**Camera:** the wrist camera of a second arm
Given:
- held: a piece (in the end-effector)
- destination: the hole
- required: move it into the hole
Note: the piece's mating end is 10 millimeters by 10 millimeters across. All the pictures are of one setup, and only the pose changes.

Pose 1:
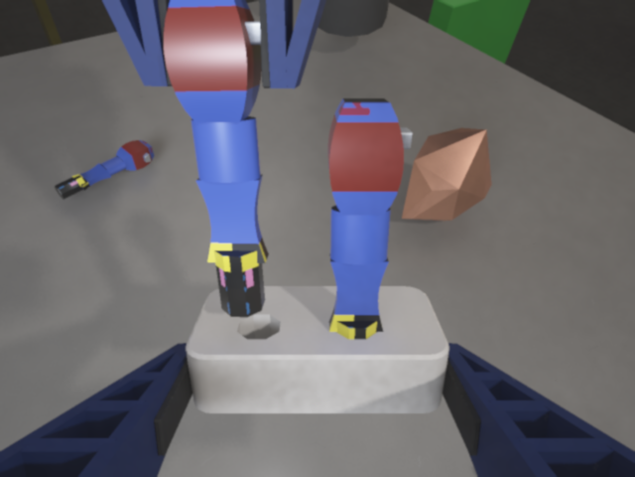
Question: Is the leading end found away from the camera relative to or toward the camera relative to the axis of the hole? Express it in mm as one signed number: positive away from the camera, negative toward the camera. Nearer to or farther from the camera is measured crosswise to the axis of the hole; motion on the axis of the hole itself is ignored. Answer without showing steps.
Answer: -0.1
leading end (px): (243, 306)
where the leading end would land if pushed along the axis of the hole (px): (245, 328)

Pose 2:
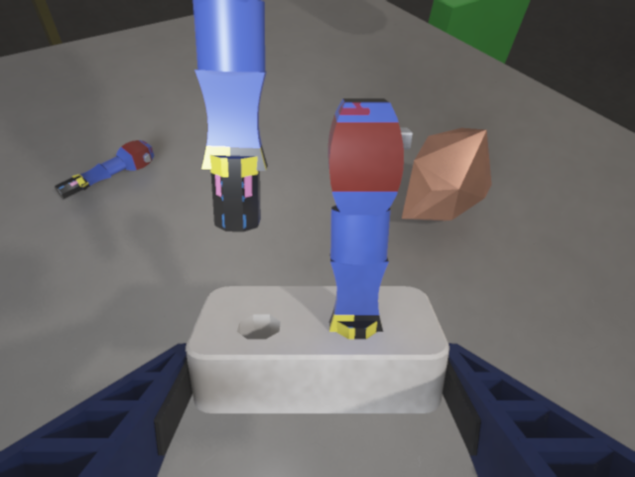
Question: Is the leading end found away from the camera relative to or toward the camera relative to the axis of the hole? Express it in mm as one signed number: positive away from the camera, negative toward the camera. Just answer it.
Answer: 1.1
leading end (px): (238, 223)
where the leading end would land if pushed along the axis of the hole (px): (246, 325)

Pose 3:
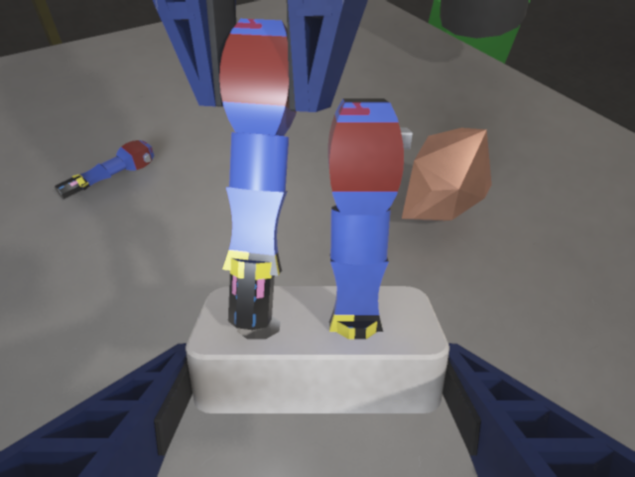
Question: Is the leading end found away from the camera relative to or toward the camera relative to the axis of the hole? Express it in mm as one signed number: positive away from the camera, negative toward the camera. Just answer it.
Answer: -1.8
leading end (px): (250, 321)
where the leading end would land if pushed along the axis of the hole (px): (250, 331)

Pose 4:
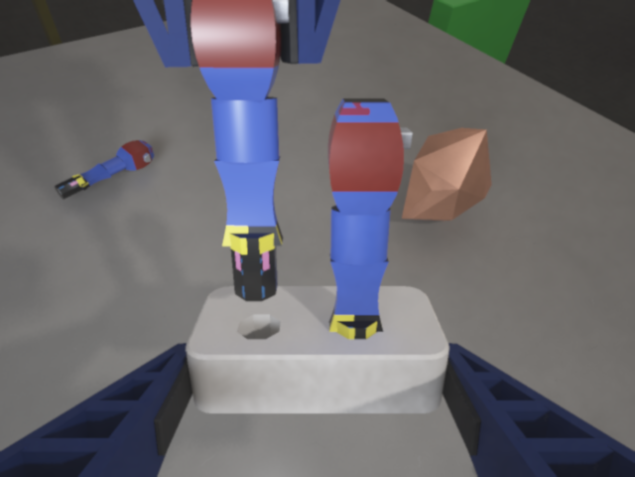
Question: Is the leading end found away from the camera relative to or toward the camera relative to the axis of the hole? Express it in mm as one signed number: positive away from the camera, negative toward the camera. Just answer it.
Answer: 0.0
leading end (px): (256, 290)
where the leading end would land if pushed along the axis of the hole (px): (258, 326)
